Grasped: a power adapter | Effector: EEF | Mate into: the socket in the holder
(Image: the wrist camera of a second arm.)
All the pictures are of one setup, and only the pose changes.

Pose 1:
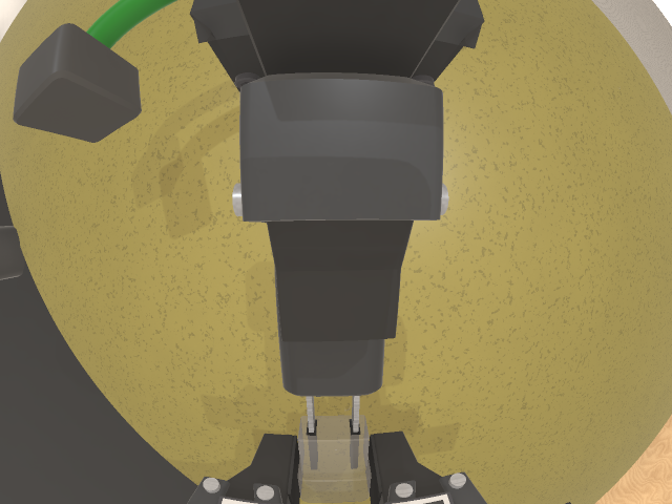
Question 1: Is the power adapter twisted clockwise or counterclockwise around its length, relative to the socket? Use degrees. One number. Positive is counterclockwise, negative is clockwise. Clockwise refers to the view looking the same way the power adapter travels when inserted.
0.0
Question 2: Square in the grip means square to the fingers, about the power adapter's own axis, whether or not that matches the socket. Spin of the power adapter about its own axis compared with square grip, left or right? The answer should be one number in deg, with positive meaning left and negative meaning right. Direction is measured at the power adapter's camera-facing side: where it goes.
1.3
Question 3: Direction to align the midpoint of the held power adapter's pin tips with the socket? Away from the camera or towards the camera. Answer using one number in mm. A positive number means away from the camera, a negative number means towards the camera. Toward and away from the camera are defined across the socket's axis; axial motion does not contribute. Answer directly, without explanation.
0.0
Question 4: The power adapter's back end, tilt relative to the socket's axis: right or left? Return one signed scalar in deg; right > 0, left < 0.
0.0
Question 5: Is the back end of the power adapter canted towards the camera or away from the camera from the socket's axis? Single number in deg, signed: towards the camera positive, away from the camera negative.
0.0

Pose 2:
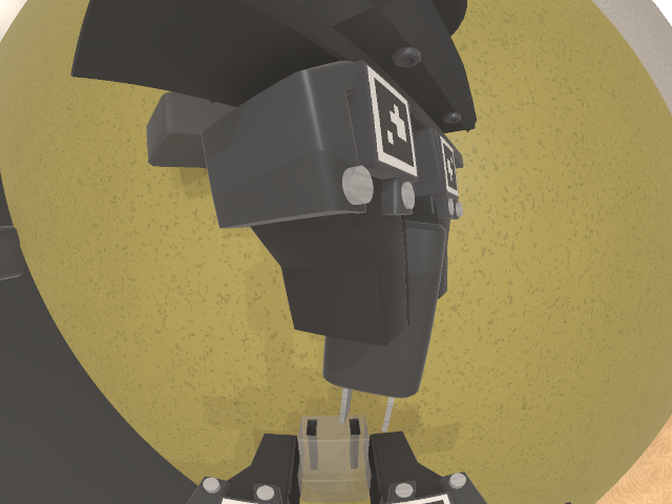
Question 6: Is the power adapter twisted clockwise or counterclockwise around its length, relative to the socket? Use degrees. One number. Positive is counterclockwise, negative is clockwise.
-18.5
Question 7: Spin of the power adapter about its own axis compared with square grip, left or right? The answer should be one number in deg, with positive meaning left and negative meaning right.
-18.4
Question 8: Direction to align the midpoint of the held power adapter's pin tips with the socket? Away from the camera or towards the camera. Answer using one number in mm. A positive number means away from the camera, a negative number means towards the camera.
-1.6
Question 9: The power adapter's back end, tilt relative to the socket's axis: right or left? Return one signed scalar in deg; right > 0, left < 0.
4.8
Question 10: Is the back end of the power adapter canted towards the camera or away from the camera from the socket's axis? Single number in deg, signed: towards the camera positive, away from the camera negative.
2.4

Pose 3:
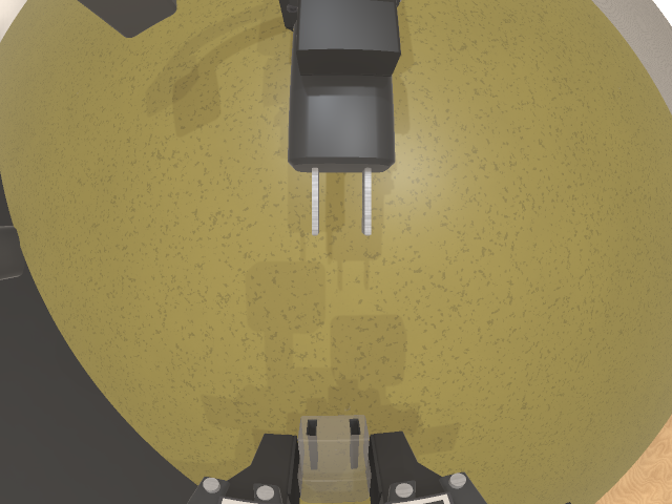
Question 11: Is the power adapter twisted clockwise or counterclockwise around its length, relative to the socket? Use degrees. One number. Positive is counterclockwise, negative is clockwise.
0.0
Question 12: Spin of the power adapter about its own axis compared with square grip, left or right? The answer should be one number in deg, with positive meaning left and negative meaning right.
0.0
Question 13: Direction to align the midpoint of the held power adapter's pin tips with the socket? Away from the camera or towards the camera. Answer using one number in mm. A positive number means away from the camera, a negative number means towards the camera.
-3.9
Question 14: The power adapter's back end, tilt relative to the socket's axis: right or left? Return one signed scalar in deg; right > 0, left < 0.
0.6
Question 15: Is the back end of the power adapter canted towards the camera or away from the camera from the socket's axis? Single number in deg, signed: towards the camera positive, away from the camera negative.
2.7

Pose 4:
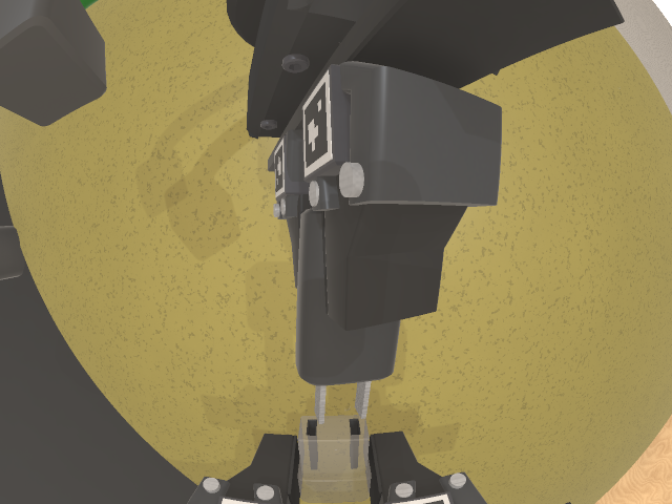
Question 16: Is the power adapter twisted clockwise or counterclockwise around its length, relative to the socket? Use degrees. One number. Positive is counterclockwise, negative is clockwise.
13.9
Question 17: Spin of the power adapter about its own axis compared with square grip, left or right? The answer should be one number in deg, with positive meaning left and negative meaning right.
6.0
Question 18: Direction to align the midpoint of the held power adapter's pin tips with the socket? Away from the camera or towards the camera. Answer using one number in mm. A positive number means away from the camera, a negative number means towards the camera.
-2.3
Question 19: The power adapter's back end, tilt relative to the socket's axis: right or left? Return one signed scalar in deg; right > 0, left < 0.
4.0
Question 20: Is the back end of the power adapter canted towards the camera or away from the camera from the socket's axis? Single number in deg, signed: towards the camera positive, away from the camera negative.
-0.2

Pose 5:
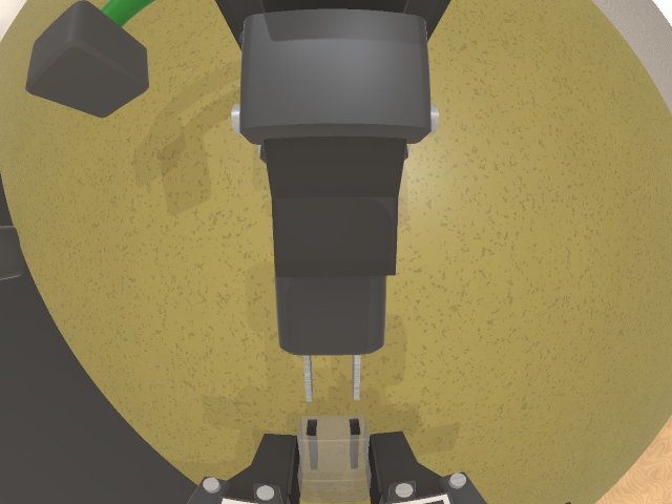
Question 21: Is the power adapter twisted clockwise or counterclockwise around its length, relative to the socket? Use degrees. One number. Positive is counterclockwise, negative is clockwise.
0.0
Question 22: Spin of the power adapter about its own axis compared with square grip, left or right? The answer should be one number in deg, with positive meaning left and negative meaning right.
0.0
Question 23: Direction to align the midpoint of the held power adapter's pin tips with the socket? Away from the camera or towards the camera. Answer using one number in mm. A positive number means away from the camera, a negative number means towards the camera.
0.0
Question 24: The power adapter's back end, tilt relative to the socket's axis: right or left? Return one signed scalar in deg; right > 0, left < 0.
0.0
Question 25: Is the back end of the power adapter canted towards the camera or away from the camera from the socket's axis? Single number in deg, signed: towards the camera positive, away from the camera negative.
0.0

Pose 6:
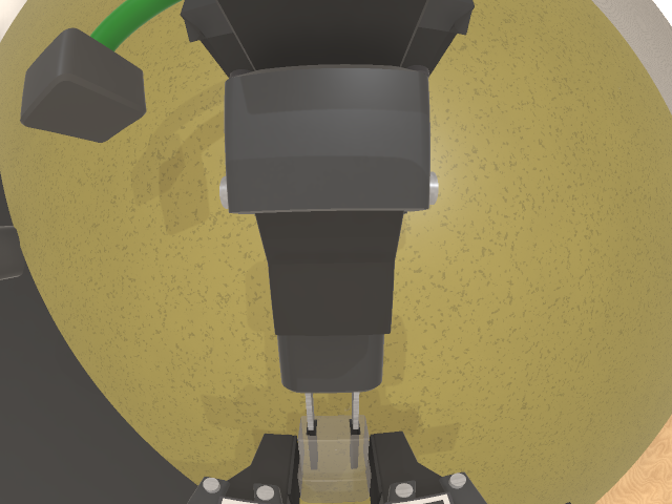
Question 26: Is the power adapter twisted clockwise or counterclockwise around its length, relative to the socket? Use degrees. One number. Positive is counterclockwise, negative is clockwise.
0.0
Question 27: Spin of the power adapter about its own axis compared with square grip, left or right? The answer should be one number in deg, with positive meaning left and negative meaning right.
-1.4
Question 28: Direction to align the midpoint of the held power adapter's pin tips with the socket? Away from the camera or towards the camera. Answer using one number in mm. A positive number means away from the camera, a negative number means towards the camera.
0.3
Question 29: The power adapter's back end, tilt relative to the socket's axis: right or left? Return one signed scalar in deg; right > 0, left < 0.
-0.3
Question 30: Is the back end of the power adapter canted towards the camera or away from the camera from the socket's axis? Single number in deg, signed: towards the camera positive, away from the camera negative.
0.1

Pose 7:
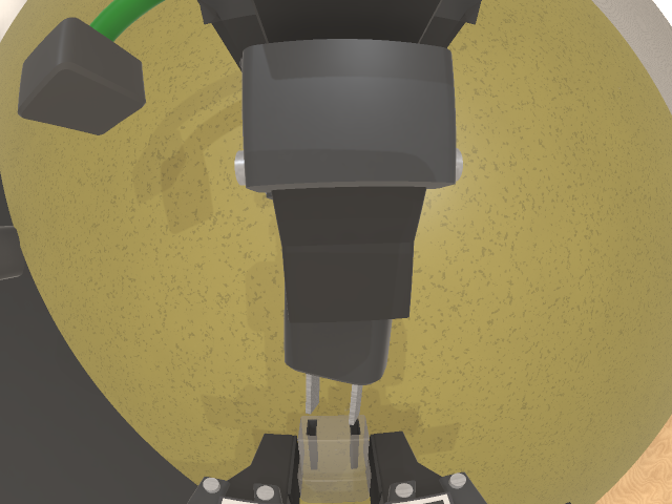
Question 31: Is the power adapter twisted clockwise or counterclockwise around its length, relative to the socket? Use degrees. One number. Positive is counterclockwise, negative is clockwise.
-20.6
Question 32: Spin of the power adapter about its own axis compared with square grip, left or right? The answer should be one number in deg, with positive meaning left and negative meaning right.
20.7
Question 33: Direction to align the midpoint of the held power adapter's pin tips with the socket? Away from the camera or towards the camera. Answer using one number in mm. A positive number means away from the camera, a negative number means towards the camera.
0.0
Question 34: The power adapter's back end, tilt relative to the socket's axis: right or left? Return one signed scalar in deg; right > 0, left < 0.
3.5
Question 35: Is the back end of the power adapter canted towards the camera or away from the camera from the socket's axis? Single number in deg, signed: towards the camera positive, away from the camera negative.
0.0

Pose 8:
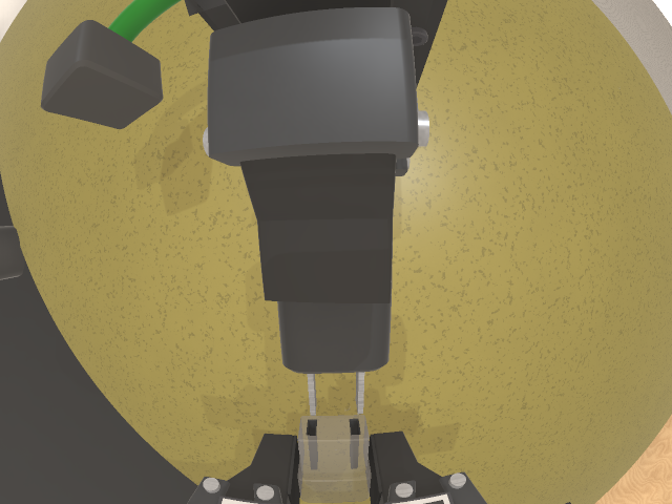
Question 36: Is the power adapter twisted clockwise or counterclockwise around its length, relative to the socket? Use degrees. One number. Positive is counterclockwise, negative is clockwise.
0.6
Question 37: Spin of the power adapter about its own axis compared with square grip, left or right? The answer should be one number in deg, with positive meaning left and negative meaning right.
-7.8
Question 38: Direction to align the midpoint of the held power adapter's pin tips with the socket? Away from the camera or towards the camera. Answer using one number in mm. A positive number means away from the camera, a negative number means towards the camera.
1.5
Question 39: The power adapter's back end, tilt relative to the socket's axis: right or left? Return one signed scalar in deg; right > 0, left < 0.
-0.4
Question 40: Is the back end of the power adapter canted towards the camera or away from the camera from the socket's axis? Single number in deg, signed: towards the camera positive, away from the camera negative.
1.3
